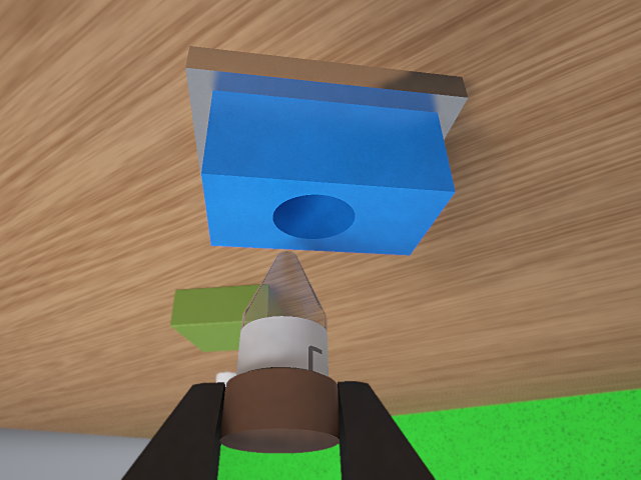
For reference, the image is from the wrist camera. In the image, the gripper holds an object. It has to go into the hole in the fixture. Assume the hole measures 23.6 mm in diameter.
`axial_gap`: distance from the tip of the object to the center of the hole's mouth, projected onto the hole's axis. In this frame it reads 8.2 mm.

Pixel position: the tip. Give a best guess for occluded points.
(287, 256)
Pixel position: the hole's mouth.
(313, 218)
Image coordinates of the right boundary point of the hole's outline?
(354, 218)
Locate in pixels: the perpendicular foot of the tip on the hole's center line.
(314, 243)
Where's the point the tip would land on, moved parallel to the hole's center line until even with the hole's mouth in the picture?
(287, 232)
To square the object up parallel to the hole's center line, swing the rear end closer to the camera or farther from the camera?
farther
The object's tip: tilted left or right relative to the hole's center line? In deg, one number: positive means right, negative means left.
1
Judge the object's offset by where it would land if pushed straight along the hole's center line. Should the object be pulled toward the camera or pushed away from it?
pulled
